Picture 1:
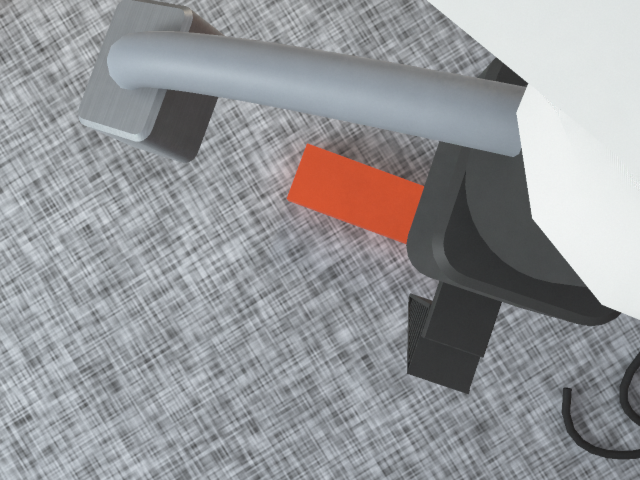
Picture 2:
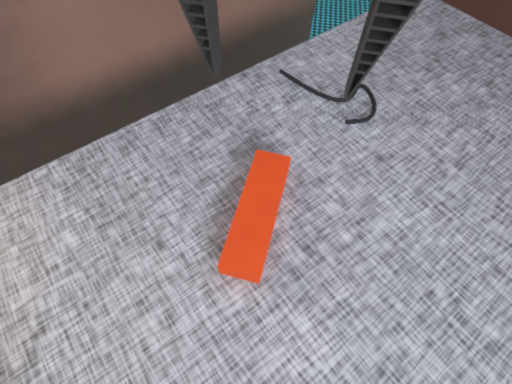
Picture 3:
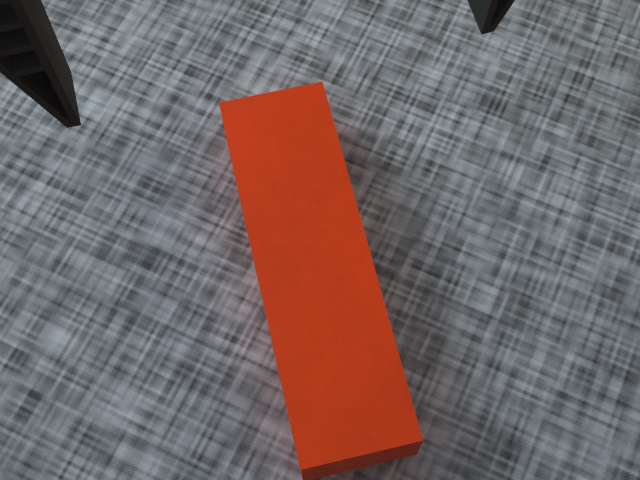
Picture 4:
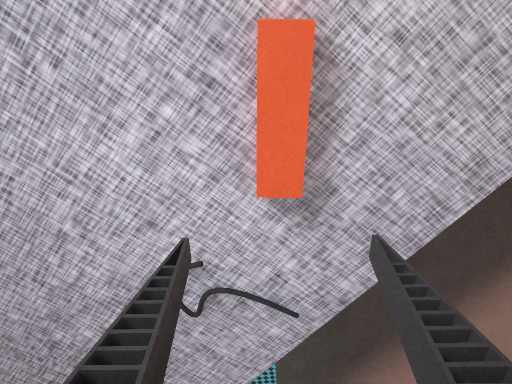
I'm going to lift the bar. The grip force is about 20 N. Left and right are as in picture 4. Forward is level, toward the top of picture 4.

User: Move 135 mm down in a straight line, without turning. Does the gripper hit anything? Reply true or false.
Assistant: false
